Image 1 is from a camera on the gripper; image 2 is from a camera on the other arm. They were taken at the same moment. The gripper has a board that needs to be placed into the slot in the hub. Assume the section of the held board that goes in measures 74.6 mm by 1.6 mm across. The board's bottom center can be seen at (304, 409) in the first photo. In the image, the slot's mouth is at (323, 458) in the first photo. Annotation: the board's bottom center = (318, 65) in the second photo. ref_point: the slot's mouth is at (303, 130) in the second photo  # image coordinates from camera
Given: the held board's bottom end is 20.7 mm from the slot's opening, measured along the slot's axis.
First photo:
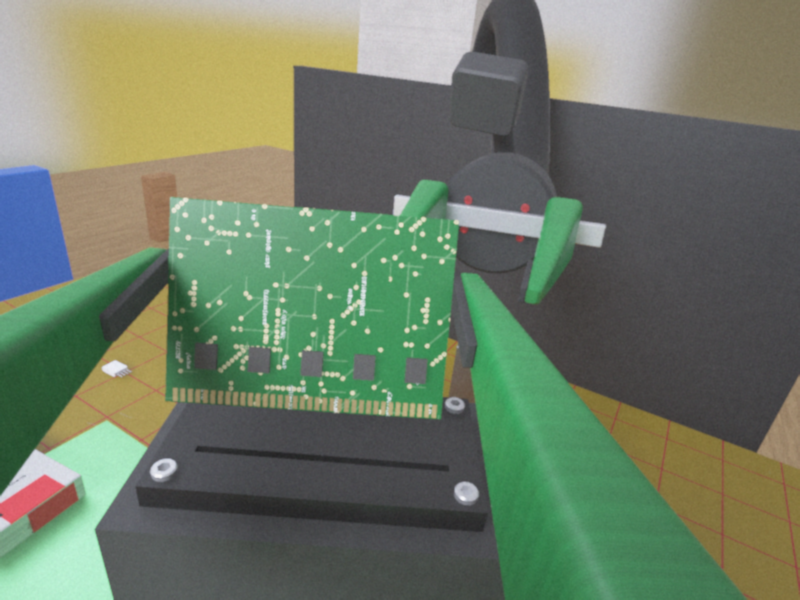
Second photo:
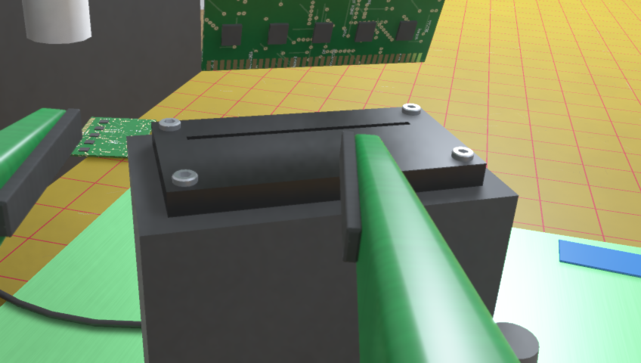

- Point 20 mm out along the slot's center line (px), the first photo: (324, 405)
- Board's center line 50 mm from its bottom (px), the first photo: (315, 225)
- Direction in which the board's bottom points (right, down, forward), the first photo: [-0.08, 0.99, 0.12]
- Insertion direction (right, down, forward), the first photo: [-0.09, 0.89, 0.45]
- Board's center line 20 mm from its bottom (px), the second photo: (329, 11)
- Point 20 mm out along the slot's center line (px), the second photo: (306, 71)
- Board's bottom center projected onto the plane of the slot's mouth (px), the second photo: (315, 125)
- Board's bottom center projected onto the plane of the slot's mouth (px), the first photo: (304, 465)

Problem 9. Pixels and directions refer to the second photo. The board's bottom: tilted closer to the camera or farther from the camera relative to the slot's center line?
Farther

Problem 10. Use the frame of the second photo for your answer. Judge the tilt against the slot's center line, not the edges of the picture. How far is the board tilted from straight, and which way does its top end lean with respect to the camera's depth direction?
19 degrees, top end toward the camera

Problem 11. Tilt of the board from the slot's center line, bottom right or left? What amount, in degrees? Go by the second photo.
Left, 6 degrees

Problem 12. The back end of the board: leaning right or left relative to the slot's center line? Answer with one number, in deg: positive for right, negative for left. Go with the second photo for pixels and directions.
6

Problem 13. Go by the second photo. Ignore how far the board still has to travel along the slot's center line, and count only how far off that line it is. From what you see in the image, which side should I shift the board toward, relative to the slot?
The left

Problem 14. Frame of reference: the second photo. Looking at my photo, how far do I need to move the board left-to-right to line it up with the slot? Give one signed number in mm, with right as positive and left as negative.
-4 mm

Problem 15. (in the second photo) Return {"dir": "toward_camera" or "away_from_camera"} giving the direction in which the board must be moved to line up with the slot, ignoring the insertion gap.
{"dir": "toward_camera"}

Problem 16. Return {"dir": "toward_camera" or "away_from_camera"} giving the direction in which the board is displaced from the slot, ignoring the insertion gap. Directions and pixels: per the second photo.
{"dir": "away_from_camera"}
